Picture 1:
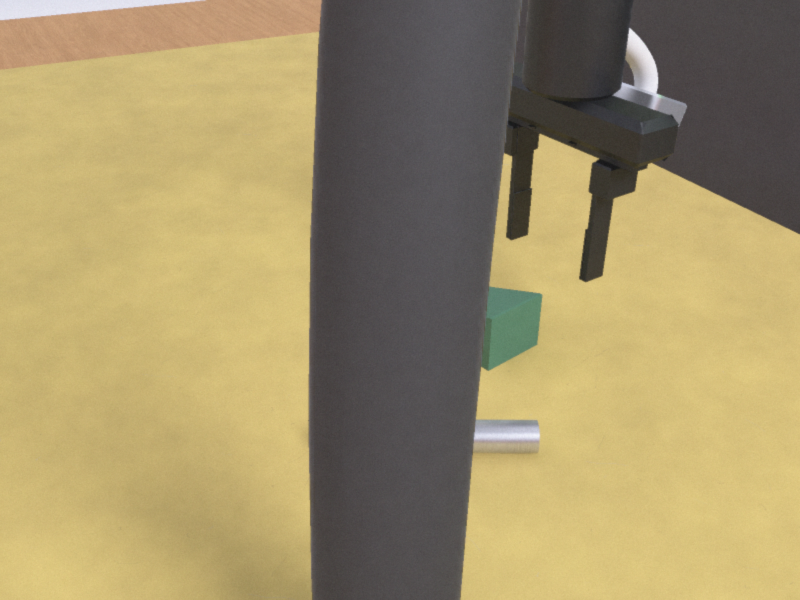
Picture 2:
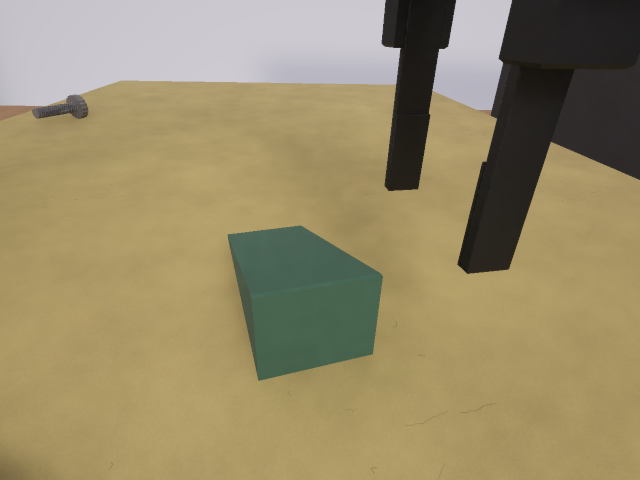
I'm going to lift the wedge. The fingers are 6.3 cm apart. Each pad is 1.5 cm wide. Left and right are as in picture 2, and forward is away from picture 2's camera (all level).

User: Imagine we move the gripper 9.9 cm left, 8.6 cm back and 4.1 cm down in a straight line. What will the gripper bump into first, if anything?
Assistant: The wedge
